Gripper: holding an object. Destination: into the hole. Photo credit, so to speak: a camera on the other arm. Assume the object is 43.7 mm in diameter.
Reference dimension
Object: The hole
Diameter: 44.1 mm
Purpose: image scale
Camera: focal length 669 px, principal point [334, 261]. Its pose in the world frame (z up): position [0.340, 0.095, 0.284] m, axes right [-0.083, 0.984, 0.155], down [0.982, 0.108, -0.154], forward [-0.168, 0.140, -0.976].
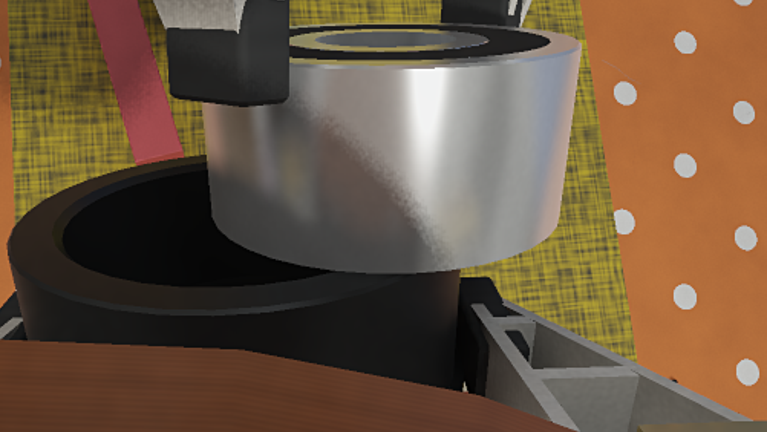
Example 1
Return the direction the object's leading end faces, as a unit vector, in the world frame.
[0.82, 0.17, -0.54]
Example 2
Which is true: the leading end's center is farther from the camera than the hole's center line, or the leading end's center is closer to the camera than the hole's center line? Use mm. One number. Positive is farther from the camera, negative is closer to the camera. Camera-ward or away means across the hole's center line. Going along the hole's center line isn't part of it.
1
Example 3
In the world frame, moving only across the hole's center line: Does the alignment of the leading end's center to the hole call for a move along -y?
Yes
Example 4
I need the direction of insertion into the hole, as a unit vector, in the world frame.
[0.82, 0.17, -0.54]
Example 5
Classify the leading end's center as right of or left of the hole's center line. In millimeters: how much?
18 mm right
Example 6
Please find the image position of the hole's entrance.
[243, 207]
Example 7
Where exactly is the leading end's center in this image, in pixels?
[382, 201]
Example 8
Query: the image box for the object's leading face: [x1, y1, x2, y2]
[212, 156, 558, 273]
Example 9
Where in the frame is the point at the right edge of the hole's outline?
[413, 203]
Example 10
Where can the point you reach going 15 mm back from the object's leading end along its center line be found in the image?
[384, 83]
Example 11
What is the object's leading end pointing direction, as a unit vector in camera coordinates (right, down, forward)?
[0.01, 0.91, 0.41]
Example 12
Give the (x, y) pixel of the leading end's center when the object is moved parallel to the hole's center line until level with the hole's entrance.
[382, 202]
